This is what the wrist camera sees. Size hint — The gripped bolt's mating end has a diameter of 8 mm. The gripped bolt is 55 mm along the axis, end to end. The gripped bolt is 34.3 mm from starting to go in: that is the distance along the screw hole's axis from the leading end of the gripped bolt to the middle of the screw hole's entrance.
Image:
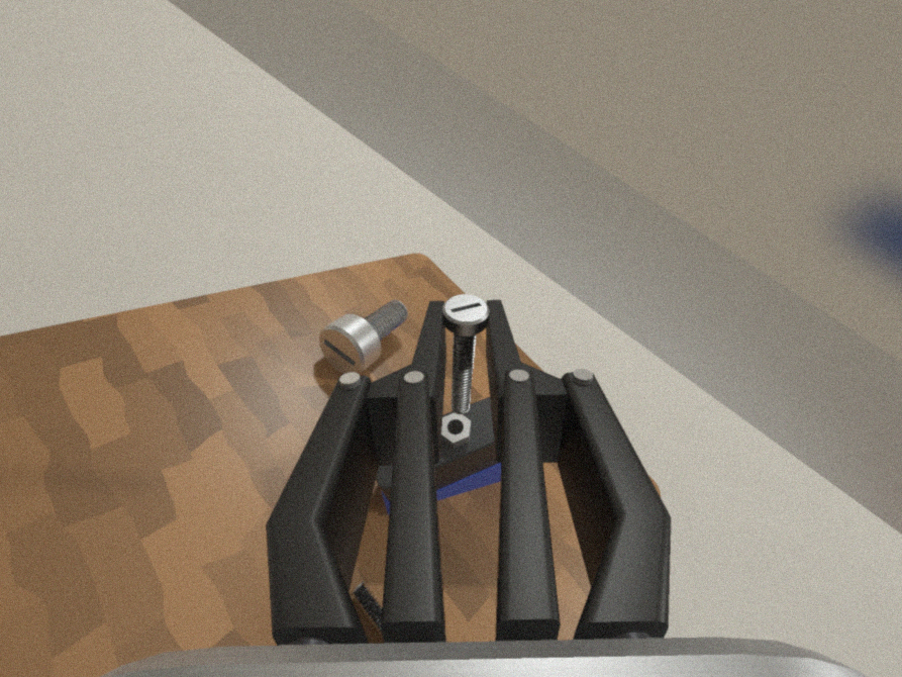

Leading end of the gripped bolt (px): (460, 407)
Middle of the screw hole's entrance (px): (455, 426)
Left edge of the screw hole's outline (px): (447, 427)
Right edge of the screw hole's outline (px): (463, 426)
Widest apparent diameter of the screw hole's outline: 17 px
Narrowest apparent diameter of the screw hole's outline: 16 px
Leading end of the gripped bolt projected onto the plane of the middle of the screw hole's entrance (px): (461, 438)

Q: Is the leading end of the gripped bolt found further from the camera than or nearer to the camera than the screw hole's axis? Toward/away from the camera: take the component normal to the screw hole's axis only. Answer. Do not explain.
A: Nearer

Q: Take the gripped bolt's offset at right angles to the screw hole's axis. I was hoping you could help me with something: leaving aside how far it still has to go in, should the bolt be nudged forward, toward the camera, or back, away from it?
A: back

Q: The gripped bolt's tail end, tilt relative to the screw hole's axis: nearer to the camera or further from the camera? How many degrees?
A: Further, 10 degrees
